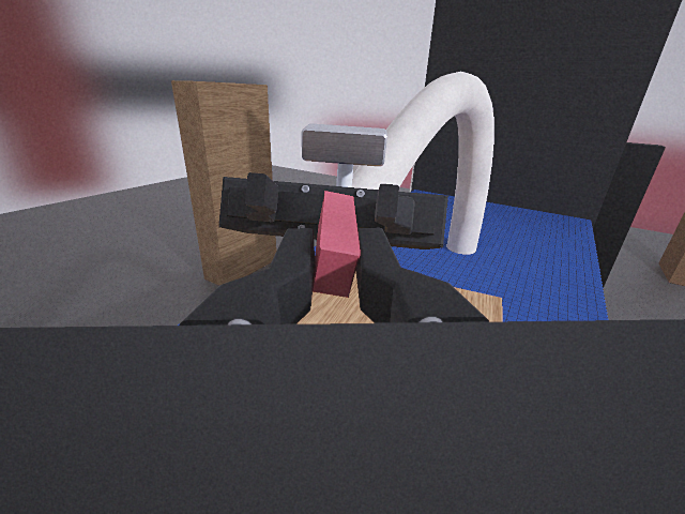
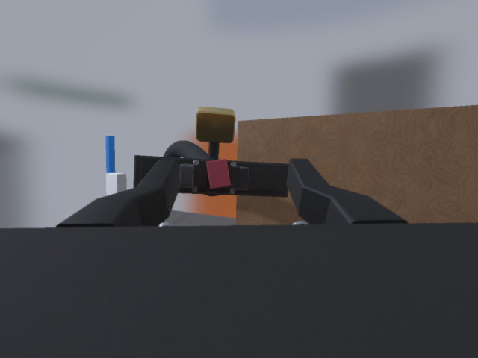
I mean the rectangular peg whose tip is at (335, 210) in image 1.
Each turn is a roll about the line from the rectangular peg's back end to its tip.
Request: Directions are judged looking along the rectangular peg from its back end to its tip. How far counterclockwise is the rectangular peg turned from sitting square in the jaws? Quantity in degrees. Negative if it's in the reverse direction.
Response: -12
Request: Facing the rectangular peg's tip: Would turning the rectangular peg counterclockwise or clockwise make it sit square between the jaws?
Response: Clockwise
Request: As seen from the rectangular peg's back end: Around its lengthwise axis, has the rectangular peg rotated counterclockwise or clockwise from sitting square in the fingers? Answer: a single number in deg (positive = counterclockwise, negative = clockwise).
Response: -12
